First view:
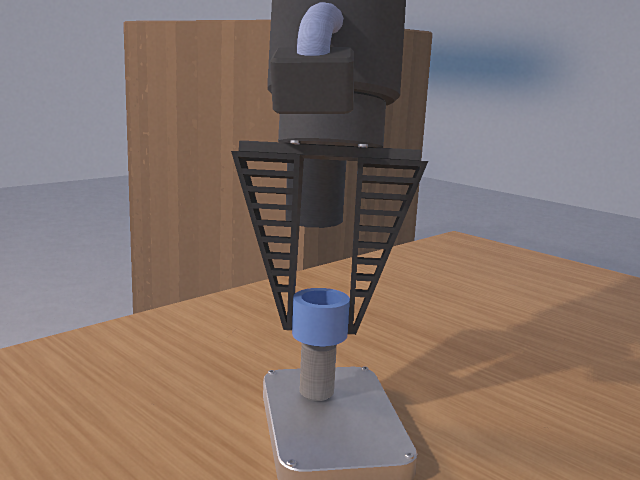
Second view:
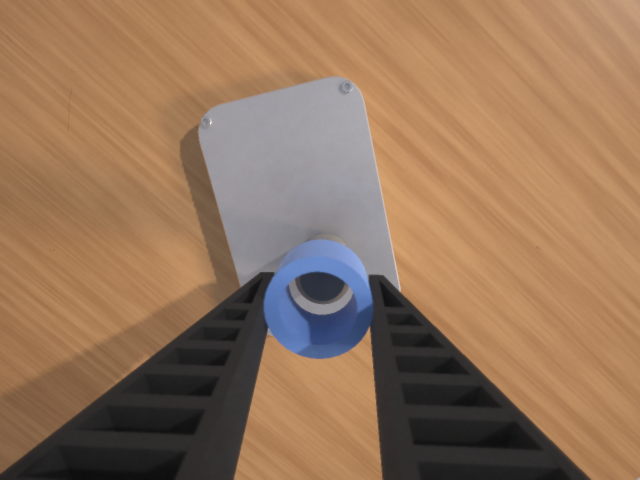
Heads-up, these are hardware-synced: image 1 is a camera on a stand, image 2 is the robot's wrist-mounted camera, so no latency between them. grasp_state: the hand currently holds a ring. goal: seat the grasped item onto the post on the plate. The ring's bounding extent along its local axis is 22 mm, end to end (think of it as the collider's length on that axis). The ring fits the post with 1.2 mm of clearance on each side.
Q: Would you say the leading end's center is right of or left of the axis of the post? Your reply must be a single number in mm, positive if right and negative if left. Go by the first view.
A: 0.1
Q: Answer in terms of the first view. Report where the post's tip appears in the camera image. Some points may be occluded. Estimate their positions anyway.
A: (319, 340)
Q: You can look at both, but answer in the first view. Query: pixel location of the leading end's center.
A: (319, 334)
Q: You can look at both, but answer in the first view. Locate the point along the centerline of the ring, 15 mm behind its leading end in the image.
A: (321, 308)
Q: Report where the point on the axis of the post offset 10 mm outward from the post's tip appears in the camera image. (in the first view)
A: (320, 323)
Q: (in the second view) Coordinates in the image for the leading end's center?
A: (321, 283)
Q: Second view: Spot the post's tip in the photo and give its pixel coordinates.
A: (322, 279)
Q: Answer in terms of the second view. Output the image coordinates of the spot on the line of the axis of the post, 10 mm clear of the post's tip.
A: (321, 290)
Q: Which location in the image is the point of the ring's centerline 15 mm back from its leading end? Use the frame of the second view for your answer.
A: (319, 300)
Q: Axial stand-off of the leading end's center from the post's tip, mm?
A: 3.5 mm
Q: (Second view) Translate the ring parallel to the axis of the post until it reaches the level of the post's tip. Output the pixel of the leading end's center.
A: (322, 280)
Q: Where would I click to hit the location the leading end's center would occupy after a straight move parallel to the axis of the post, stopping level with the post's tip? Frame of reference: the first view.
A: (319, 340)
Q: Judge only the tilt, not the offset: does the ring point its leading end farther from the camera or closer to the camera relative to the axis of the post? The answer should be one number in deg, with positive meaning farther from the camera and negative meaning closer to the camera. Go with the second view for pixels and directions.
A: 0
